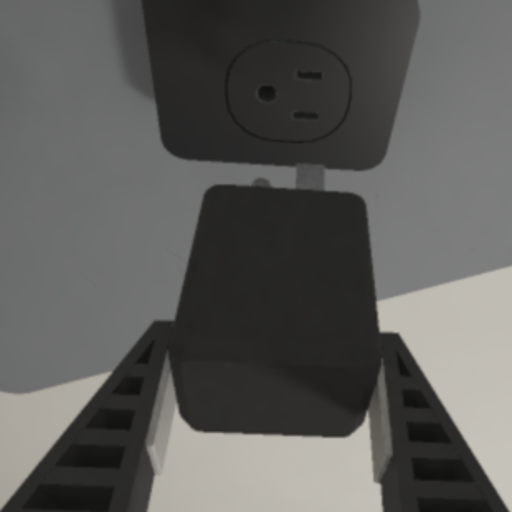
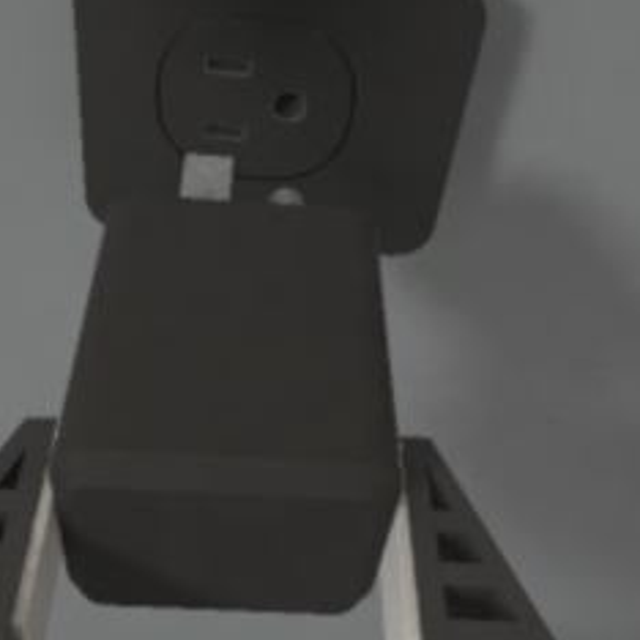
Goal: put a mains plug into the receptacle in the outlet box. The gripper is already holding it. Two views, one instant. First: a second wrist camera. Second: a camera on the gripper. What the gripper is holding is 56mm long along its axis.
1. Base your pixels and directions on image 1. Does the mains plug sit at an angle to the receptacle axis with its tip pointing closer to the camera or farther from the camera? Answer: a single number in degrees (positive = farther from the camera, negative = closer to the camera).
4
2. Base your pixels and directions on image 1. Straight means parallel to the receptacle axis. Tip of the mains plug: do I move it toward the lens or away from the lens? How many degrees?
Toward the lens, 4°
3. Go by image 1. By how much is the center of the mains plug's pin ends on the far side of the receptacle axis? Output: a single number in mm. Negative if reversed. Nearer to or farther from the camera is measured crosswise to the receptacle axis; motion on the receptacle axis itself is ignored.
3.3
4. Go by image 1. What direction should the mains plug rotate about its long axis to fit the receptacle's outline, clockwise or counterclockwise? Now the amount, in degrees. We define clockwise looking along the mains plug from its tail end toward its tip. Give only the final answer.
clockwise, 1 degree
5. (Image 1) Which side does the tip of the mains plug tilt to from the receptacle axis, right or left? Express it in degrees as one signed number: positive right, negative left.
1
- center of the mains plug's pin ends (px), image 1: (286, 186)
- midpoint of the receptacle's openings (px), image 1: (288, 95)
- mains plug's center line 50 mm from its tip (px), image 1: (275, 370)
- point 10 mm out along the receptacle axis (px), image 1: (288, 117)
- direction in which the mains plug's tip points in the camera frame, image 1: [0.01, -0.70, 0.72]
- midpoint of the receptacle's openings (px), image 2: (255, 103)
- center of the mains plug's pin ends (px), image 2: (244, 197)
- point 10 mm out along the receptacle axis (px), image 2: (252, 133)
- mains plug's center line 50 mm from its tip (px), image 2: (226, 503)
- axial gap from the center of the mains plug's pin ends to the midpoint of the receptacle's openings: 32.9 mm
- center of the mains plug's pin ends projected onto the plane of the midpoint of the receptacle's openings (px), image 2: (255, 86)
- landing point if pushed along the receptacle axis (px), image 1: (288, 106)
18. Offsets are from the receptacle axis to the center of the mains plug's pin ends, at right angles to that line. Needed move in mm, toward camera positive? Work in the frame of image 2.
-3.3 mm
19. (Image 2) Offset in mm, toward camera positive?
3.3 mm
